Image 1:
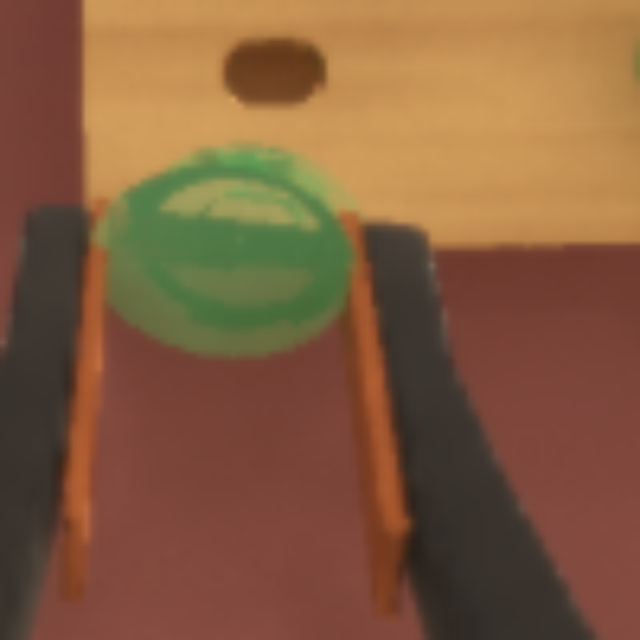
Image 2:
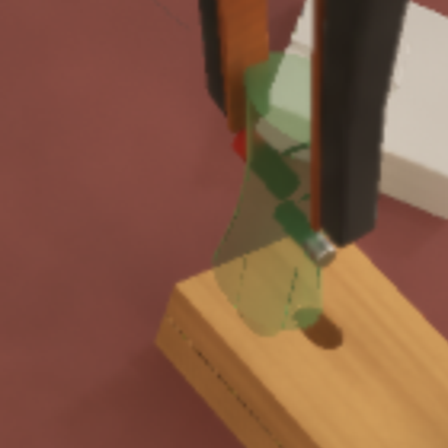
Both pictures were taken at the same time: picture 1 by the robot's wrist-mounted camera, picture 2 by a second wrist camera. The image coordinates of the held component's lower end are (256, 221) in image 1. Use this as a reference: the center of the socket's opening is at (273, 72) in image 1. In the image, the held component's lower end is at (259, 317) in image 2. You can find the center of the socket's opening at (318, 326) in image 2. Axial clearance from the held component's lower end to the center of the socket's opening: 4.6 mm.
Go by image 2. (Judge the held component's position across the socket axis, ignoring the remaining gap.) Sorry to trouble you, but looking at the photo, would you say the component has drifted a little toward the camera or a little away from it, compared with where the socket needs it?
toward
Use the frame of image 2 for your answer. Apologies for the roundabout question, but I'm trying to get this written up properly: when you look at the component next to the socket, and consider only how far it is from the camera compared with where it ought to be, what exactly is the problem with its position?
It's too close to the camera
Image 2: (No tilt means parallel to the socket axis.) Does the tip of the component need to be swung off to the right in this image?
No.
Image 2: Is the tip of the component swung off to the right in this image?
Yes.
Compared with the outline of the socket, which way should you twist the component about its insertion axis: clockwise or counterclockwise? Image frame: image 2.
Twist it counterclockwise.
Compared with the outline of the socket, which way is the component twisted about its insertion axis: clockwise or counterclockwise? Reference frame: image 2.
It's twisted clockwise.
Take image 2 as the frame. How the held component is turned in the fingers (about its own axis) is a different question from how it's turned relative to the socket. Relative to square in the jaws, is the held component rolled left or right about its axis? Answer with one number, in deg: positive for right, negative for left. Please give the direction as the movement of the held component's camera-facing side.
-3
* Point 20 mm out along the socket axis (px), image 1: (291, 44)
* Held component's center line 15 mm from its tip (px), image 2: (284, 204)
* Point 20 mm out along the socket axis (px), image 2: (386, 189)
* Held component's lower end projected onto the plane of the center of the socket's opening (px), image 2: (246, 346)
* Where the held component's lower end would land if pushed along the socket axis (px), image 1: (252, 223)
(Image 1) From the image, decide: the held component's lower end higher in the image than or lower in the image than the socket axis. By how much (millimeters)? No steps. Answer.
Lower, 9.1 mm
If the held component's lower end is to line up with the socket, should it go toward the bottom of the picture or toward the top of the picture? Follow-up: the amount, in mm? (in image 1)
Up, 9.1 mm
